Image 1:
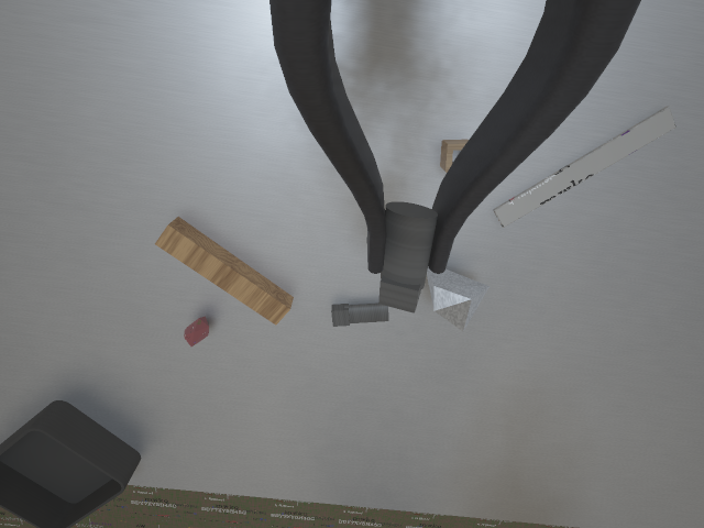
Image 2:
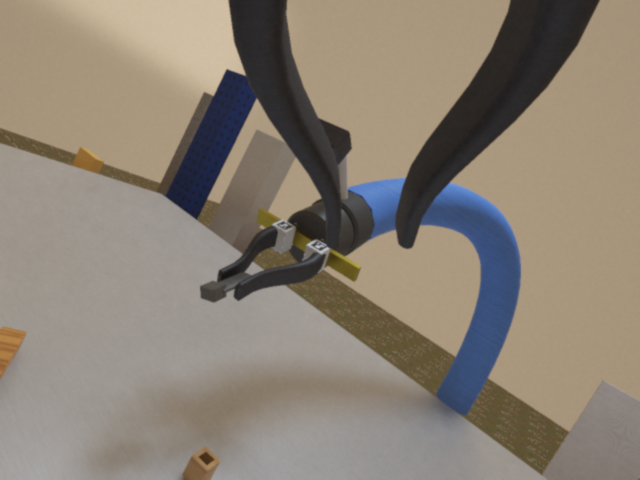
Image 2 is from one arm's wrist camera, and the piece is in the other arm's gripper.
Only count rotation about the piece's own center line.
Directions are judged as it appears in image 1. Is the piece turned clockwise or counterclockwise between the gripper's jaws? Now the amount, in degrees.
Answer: 19 degrees clockwise

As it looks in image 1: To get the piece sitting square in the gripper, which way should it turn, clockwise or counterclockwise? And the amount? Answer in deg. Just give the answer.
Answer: 19 degrees counterclockwise
